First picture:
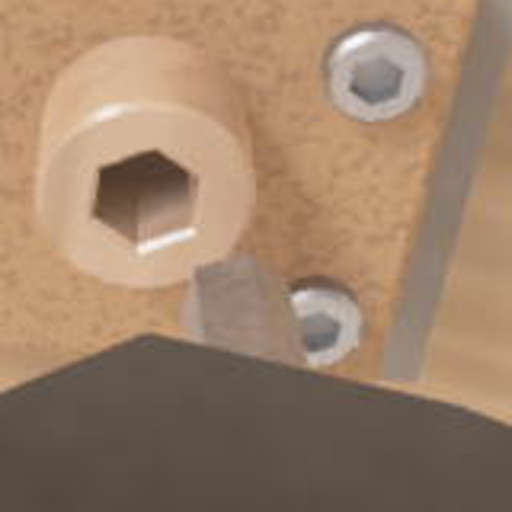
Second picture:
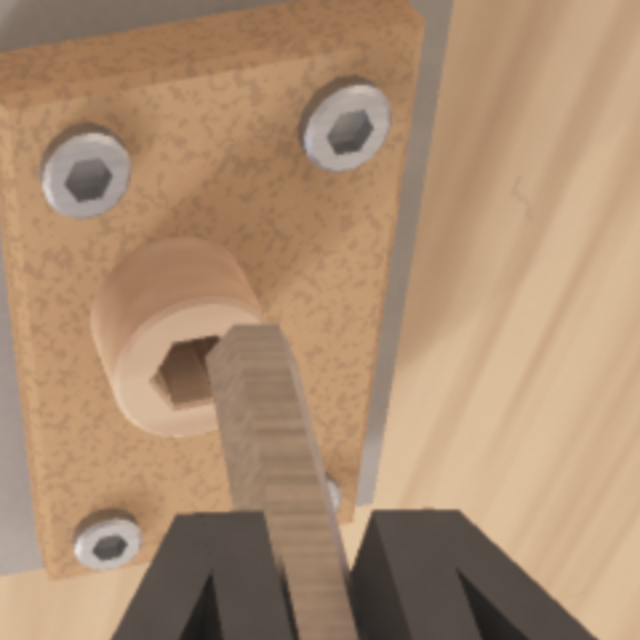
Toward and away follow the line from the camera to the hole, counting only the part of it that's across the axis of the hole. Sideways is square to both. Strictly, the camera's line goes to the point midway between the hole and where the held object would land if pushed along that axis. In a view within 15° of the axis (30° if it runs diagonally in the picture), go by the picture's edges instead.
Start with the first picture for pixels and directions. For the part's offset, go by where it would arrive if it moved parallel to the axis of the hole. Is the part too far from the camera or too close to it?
Too far from the camera, by 3 mm.

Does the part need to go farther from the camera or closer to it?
Closer to the camera, by 3 mm.

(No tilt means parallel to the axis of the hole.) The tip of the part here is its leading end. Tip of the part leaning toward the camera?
No

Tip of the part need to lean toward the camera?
Yes

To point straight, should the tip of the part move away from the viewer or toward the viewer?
toward

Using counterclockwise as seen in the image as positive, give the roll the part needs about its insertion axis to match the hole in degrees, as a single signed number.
5

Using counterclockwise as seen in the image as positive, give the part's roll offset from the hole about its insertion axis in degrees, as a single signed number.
-5

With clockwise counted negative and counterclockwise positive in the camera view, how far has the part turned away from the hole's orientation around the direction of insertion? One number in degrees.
-5°

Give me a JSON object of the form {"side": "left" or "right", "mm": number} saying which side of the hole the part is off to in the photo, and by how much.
{"side": "right", "mm": 4}

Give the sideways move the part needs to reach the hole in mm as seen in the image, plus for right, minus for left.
-4 mm
